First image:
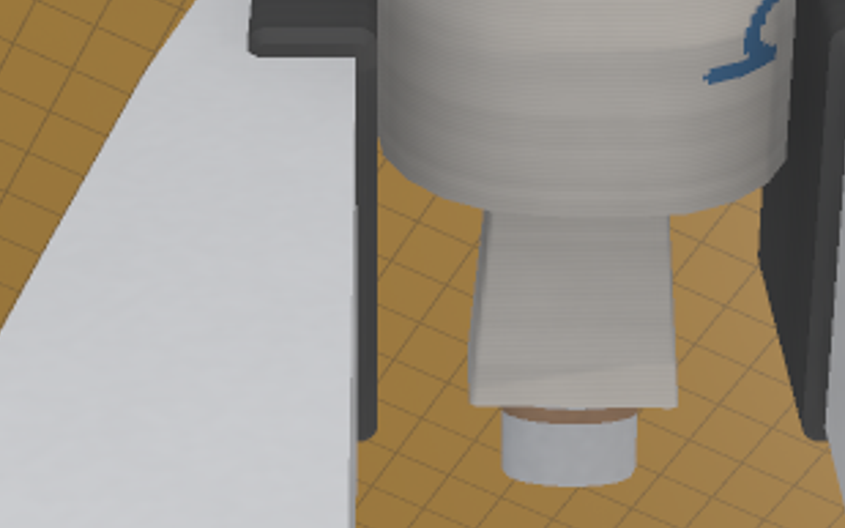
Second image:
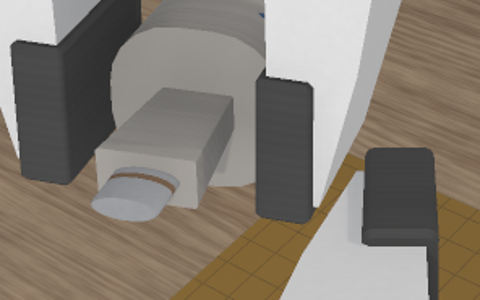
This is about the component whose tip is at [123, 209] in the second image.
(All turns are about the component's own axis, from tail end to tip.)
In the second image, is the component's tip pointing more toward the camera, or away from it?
Toward
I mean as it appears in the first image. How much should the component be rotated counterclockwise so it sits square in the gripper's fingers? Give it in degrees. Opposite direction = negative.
1
